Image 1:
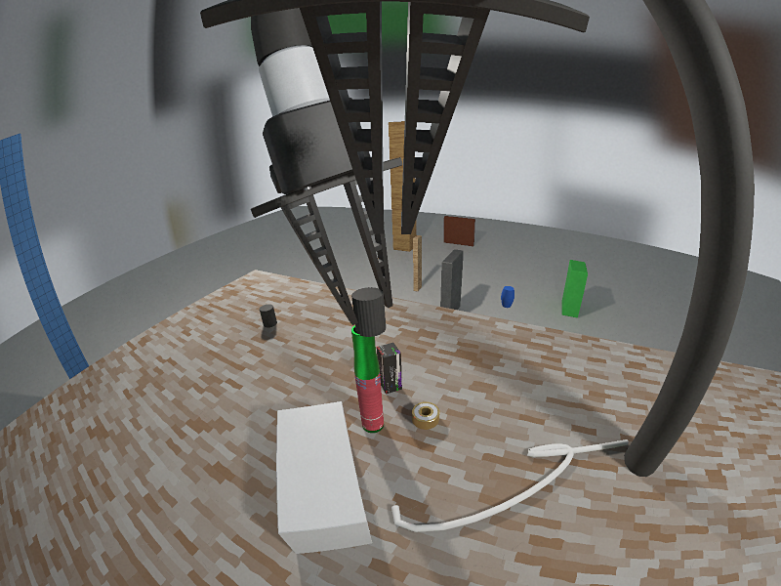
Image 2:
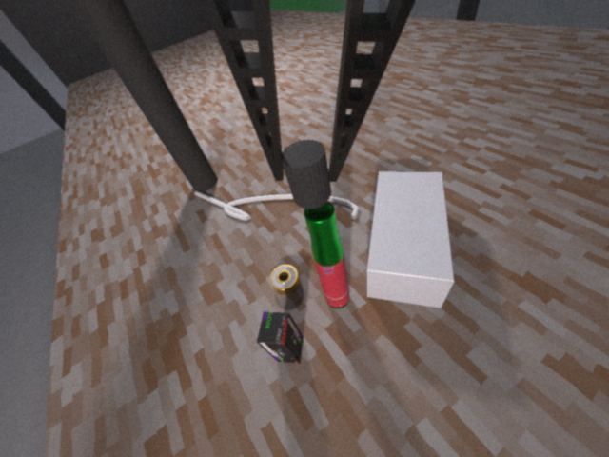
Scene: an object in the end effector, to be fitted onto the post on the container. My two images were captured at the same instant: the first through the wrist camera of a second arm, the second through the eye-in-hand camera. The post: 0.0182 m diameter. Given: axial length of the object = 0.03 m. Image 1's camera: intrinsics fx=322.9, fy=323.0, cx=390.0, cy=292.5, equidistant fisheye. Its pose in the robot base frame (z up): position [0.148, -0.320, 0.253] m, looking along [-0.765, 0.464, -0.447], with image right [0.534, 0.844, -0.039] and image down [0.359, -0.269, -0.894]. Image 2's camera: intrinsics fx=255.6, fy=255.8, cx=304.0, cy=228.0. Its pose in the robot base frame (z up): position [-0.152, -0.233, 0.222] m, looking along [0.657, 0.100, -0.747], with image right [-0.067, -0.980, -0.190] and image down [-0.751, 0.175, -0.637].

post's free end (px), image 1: [362, 329]
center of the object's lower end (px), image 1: [371, 328]
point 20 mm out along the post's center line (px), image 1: [360, 306]
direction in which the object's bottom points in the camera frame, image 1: [0.06, 0.91, 0.41]
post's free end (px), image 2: [319, 210]
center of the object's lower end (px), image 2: [312, 194]
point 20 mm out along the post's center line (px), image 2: [313, 184]
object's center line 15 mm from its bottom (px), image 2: [307, 175]
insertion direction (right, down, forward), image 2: [0.19, 0.64, 0.75]
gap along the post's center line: 4.4 mm
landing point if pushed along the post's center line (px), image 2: [313, 199]
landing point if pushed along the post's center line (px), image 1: [371, 333]
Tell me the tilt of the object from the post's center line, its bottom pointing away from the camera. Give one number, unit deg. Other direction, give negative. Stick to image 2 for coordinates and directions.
3
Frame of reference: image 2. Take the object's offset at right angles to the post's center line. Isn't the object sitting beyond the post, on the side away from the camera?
Yes
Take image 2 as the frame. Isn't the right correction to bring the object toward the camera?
Yes
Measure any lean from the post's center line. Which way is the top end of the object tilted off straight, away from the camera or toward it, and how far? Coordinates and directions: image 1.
Away from the camera, 2 degrees
